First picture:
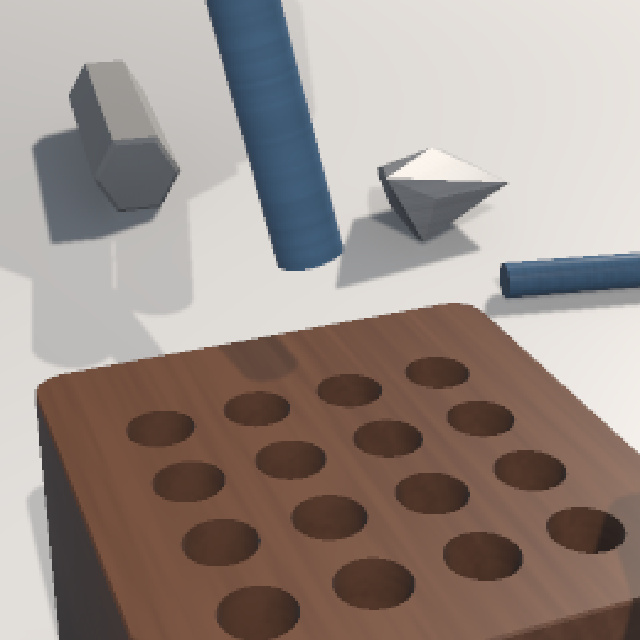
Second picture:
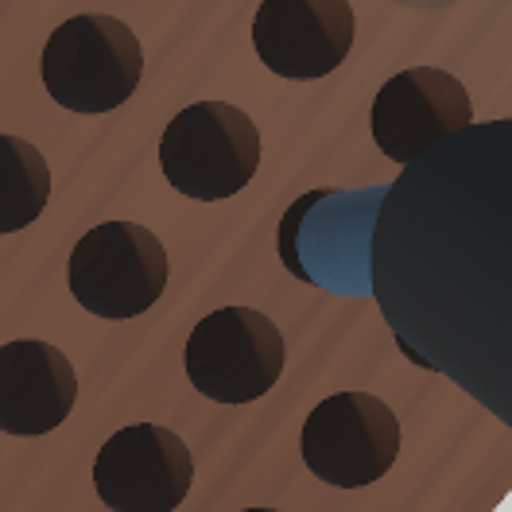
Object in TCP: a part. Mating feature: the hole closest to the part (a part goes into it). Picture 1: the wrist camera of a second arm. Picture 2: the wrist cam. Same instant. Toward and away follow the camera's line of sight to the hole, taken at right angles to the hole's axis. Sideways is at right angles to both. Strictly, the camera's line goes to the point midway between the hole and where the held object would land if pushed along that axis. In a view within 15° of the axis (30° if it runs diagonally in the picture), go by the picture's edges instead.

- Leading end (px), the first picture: (310, 256)
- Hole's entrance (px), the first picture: (290, 459)
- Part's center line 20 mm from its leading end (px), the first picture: (270, 103)
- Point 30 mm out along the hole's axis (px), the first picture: (286, 252)
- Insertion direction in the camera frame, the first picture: [0.01, 0.93, 0.37]
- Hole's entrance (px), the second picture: (210, 150)
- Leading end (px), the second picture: (352, 244)
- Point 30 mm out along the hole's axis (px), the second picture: (352, 200)
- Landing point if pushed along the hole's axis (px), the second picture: (208, 187)
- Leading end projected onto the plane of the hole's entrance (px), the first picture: (313, 467)

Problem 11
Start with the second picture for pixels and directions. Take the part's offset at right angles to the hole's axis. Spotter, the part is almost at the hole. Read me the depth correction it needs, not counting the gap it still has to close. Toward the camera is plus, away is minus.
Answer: +1.2 mm

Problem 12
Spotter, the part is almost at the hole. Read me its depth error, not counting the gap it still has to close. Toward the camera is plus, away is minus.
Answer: -1.2 mm

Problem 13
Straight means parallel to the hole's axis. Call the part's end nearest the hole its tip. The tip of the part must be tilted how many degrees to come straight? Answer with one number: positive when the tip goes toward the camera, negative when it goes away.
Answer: +9°

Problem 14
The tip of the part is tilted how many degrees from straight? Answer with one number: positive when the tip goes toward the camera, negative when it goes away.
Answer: -9°

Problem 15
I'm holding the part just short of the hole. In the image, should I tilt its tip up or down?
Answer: Up

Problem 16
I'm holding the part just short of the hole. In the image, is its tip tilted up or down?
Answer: Down

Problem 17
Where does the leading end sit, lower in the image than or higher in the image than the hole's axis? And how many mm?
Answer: Lower, 3.3 mm

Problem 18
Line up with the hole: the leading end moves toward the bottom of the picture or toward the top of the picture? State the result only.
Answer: Up
